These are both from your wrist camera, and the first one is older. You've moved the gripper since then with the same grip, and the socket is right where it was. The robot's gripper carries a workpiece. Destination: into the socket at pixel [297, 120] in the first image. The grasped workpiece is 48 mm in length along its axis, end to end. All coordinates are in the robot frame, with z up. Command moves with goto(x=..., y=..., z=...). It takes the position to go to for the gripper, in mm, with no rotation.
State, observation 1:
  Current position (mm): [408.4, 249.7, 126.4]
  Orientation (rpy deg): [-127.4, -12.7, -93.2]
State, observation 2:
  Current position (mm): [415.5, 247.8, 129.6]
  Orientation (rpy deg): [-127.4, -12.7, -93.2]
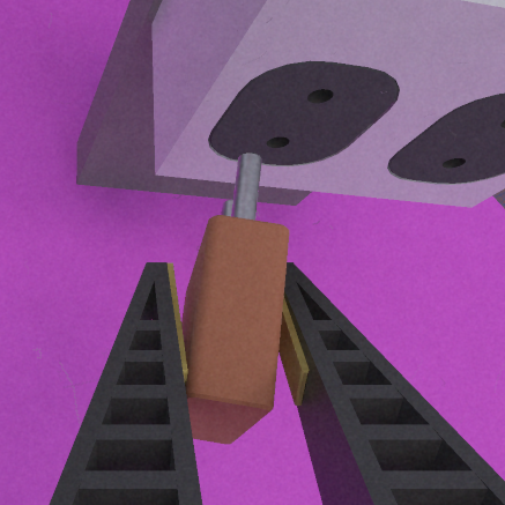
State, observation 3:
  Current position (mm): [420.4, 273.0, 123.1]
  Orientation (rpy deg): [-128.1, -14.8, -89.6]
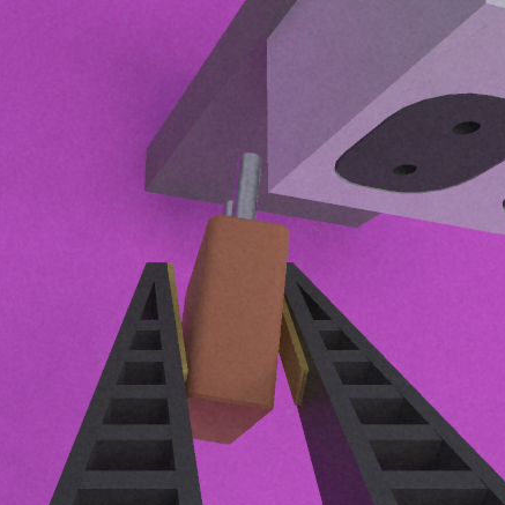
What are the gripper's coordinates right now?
[420.4, 273.0, 123.1]

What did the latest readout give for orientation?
[-128.1, -14.8, -89.6]

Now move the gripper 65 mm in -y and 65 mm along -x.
goto(x=355.4, y=208.0, z=123.1)
